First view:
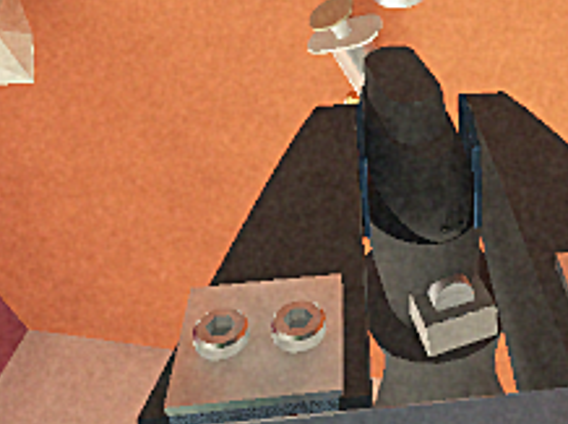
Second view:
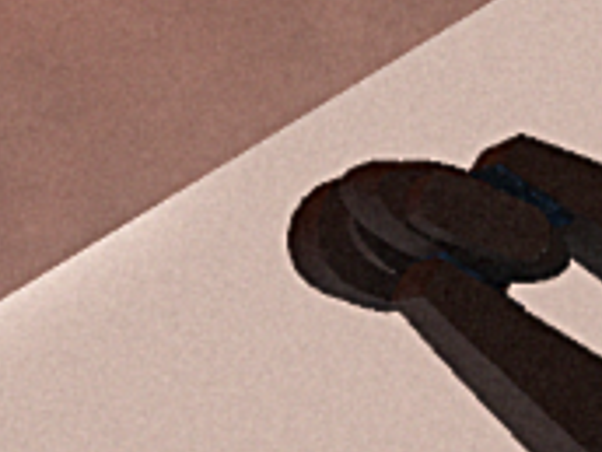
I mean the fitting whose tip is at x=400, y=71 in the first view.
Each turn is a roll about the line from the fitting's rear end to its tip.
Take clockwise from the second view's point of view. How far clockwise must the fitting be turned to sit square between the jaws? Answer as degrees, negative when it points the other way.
12
